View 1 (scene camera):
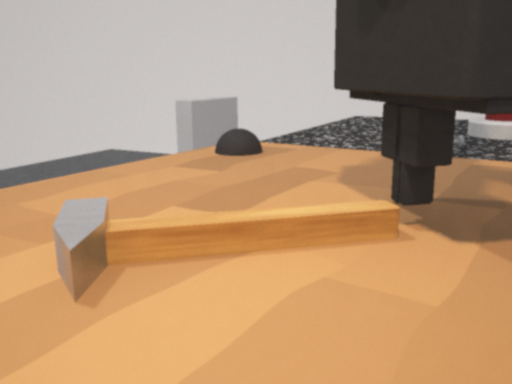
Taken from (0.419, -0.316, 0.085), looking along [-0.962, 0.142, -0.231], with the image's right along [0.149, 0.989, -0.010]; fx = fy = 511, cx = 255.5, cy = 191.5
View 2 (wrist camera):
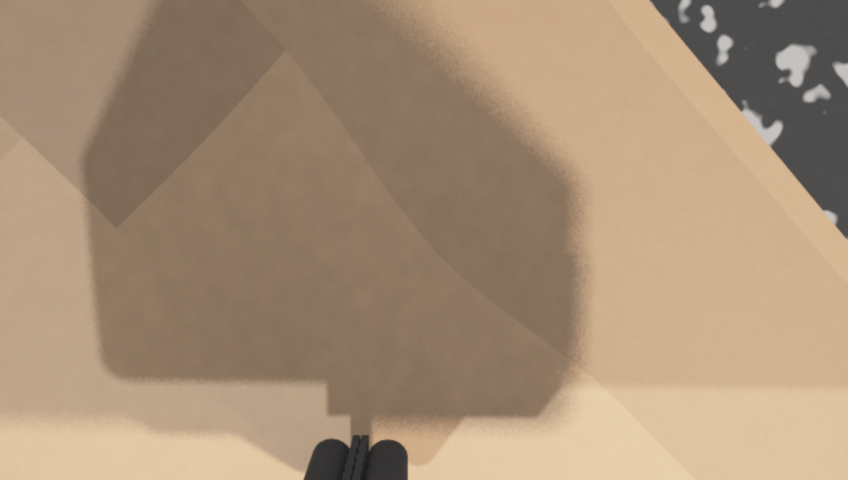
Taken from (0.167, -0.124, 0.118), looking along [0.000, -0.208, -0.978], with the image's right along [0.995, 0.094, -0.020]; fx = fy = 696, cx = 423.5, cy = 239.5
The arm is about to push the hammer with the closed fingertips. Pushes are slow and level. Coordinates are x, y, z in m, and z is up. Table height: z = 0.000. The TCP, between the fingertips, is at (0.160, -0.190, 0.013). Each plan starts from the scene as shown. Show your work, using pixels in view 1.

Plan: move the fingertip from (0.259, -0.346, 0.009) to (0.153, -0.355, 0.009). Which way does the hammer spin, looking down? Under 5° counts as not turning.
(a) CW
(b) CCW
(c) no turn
Center of mass: (103, 236)
Path: (95, 310) to (107, 221)
Looking along the push, its line passes 0.001 m right of the center of mass.
The fingertip meets that side 74° from head-on, so it slides along it, and the force ends up right of the center of mass.
That turns it counterclockwise.
Answer: b

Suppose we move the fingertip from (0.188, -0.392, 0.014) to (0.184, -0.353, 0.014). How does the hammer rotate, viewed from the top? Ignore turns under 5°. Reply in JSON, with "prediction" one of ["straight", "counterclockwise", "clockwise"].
Center of mass: (103, 236)
Path: (12, 235) to (103, 227)
Looking along the push, its line passes 0.001 m right of the center of mass.
That leaves almost no lever to turn it.
Answer: {"prediction": "straight"}

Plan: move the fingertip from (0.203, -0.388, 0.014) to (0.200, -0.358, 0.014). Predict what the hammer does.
Center of mass: (103, 236)
Path: (9, 247) to (85, 241)
Looking along the push, its line passes 0.016 m right of the center of mass.
Pushing on the right turns it counterclockwise.
Answer: It slides, and turns counterclockwise by about 20° (seen from above).

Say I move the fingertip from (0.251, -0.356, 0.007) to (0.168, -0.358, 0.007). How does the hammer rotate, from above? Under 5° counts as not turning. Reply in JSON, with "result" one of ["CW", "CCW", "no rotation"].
Center of mass: (103, 236)
Path: (68, 307) to (97, 233)
Looking along the push, its line passes 0.005 m left of the center of mass.
Pushing on the left turns it clockwise.
Answer: {"result": "CW"}
